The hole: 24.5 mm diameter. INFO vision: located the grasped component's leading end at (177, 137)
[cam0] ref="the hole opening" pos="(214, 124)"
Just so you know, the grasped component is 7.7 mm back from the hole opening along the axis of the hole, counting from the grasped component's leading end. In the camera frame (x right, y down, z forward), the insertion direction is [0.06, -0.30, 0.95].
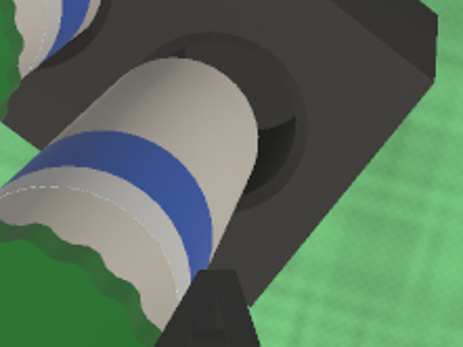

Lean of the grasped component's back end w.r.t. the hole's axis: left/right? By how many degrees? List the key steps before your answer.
Tip at (177, 137)
50 mm back along its center line: (112, 228)
If it were straight, that would be at (105, 241)
The difference has a component of 7.6 px right
At about 8.54 px/mm, that's 7.6 / 8.54 = 0.9 mm
Its back end leans asin(0.9 / 50) = 1° that way, so its tip points left
=> 1 degree right

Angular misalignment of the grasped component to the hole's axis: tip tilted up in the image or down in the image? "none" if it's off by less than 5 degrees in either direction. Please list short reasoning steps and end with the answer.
Tip at (177, 137)
50 mm back along its center line: (112, 228)
If it were straight, that would be at (105, 241)
The difference has a component of 13.2 px up in the image
At about 8.22 px/mm, that's 13.2 / 8.22 = 1.6 mm
Its back end leans asin(1.6 / 50) = 2° that way, so its tip points down in the image
=> none

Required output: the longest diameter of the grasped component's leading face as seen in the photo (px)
147

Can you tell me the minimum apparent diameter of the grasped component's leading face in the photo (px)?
140

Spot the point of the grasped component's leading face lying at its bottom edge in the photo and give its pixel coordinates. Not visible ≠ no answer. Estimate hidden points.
(180, 207)

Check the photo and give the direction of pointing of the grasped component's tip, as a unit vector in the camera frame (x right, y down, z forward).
[0.04, -0.27, 0.96]

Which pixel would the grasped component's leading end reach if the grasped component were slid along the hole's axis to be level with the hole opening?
(186, 124)
